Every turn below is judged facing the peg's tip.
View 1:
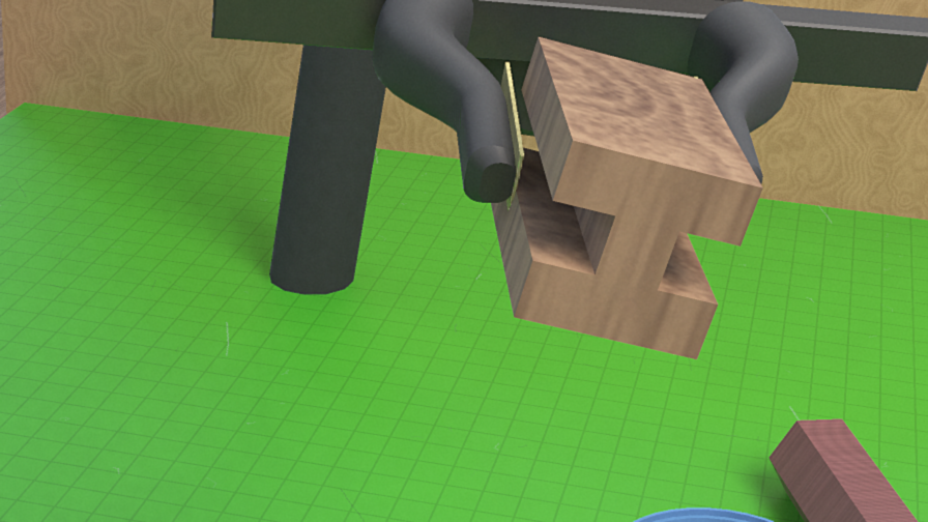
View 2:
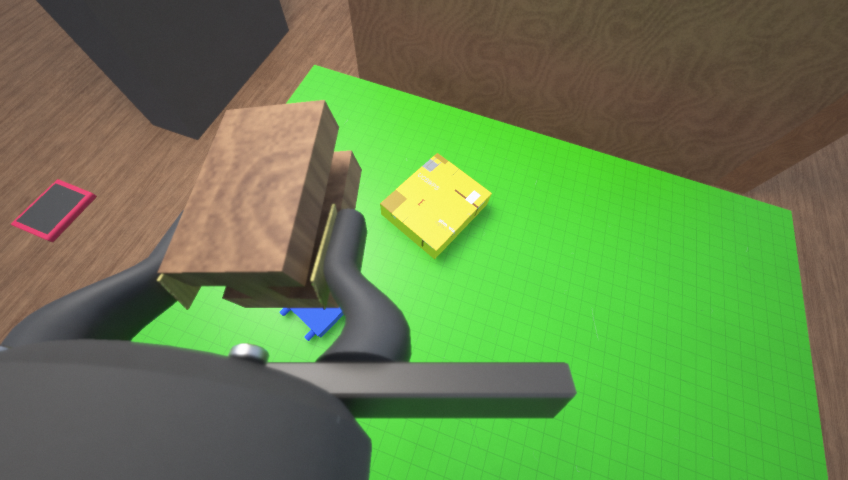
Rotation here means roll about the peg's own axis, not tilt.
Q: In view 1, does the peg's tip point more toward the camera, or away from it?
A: Toward
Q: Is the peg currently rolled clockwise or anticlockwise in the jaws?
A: Clockwise
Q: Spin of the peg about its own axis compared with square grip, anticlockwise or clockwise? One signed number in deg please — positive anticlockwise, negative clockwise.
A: -9
